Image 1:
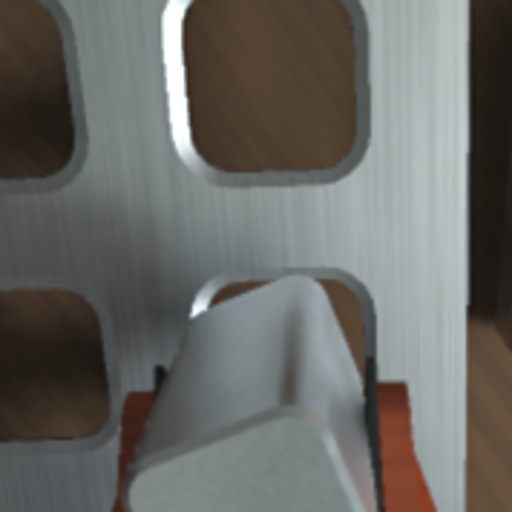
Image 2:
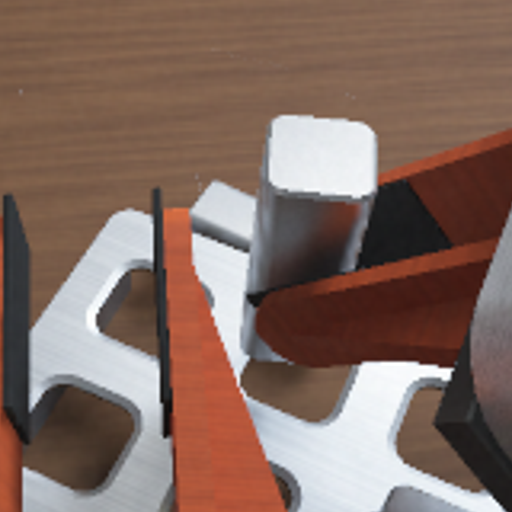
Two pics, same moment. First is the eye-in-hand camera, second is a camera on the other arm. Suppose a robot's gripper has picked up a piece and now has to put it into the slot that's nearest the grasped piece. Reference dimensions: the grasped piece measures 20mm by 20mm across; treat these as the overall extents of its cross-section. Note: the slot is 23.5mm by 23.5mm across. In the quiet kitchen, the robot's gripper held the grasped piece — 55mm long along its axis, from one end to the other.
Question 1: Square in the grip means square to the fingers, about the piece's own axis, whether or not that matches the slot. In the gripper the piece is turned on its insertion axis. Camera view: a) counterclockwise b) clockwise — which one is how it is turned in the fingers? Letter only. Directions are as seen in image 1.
a
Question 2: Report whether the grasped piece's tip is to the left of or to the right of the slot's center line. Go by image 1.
Left
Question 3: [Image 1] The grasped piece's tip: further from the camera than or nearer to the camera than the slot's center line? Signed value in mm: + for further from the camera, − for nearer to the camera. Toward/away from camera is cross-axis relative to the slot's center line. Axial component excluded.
-4.7
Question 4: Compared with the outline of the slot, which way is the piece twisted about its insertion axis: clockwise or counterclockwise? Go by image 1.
It's twisted counterclockwise.
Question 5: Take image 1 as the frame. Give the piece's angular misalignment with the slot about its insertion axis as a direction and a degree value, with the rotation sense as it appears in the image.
anticlockwise 20 deg
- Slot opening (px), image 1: (286, 358)
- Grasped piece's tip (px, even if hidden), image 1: (274, 360)
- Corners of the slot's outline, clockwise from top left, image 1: (201, 284), (362, 278), (366, 428), (215, 435)
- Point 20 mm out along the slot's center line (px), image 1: (285, 401)
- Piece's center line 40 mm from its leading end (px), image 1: (261, 471)
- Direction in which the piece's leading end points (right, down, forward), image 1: [-0.06, -0.41, 0.91]
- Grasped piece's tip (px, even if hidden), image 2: (285, 326)
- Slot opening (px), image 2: (296, 369)
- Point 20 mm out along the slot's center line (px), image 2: (309, 321)
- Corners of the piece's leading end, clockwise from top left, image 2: (247, 289), (326, 297), (325, 365), (241, 356)
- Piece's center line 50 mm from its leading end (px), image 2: (317, 172)
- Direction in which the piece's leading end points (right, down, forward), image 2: [-0.04, 0.56, 0.83]
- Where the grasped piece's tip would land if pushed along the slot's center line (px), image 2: (276, 365)
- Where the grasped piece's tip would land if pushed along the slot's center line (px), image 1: (276, 328)
